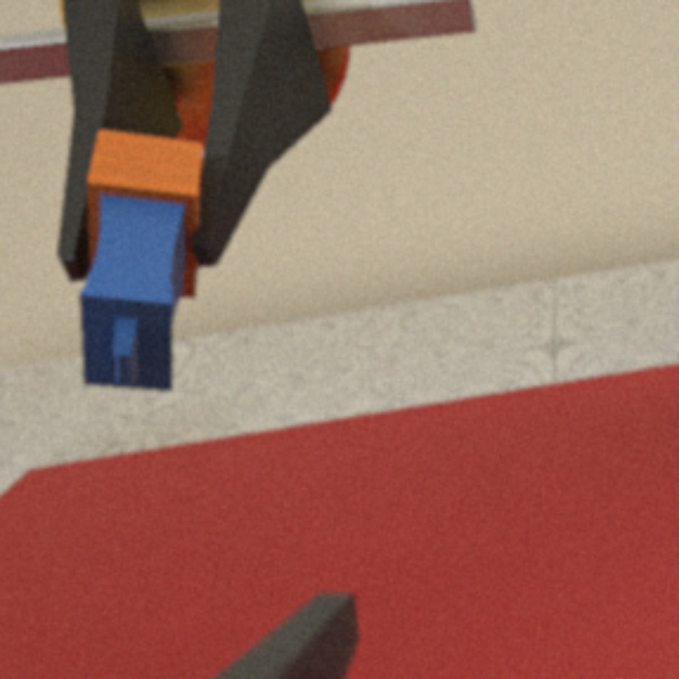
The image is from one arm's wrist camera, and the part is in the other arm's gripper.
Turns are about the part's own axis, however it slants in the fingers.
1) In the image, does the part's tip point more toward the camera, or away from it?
Toward
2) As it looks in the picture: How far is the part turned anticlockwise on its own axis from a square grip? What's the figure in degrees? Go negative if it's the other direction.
-18.6
